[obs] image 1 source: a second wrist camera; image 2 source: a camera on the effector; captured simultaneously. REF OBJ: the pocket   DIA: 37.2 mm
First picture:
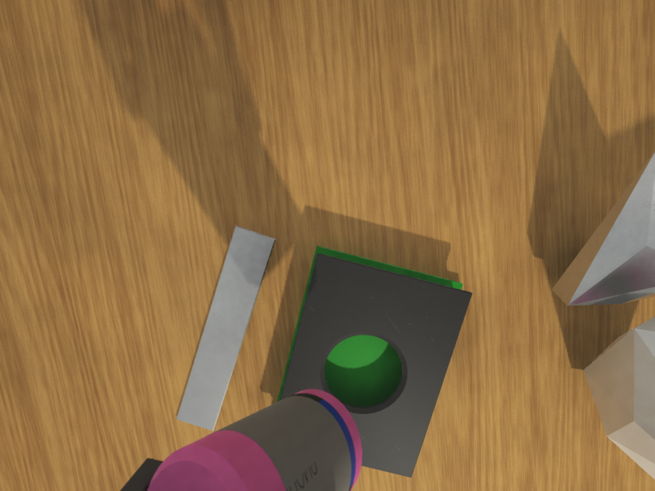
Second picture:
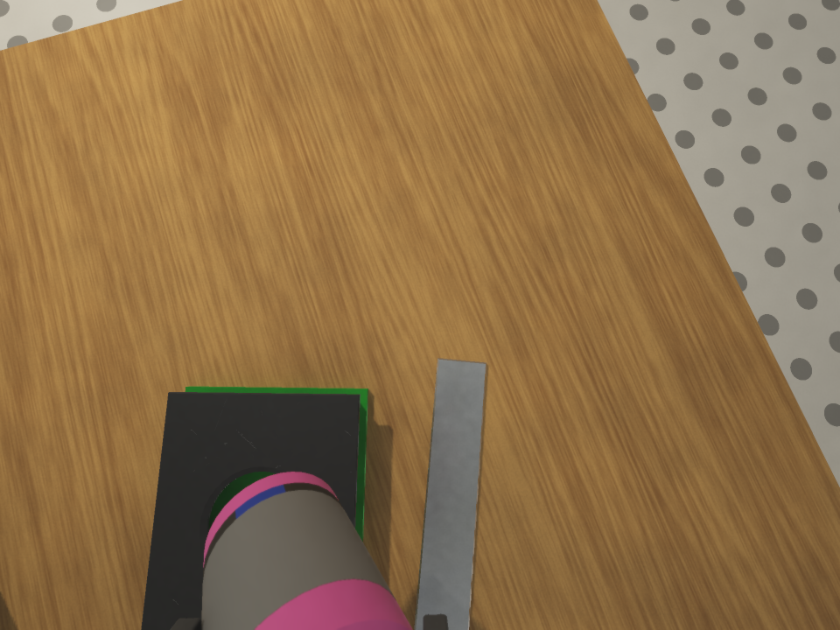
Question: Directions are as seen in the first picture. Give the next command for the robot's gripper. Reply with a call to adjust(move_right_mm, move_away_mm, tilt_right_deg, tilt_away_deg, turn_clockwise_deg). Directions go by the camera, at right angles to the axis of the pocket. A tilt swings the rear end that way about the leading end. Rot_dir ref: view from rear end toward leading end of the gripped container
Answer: adjust(20.5, -5.7, 24, 22, 0)
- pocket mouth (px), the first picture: [363, 373]
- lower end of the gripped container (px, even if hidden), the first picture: [318, 440]
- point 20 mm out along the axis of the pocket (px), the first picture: [369, 402]
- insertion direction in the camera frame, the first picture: [0.01, -0.12, 0.99]
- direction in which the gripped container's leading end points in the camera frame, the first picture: [0.43, 0.22, 0.88]
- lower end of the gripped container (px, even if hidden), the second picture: [276, 529]
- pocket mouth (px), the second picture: [257, 526]
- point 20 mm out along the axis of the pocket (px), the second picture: [228, 556]
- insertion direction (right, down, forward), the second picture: [-0.02, 0.15, 0.99]
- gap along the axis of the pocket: 30.5 mm
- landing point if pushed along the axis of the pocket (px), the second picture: [308, 491]
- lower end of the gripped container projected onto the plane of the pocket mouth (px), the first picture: [320, 387]
